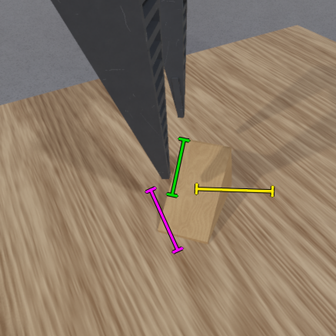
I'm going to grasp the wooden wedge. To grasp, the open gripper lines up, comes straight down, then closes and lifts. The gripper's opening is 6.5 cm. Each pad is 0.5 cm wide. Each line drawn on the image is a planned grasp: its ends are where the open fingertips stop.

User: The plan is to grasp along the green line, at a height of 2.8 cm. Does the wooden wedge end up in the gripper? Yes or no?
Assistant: No
